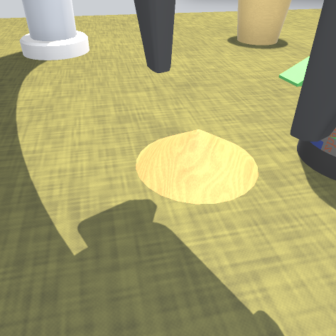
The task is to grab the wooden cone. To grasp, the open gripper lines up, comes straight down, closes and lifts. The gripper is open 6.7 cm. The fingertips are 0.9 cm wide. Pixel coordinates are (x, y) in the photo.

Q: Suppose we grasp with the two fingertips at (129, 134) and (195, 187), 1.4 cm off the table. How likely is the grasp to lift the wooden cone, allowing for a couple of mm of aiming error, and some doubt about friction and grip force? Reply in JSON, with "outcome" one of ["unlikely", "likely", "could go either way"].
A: {"outcome": "unlikely"}
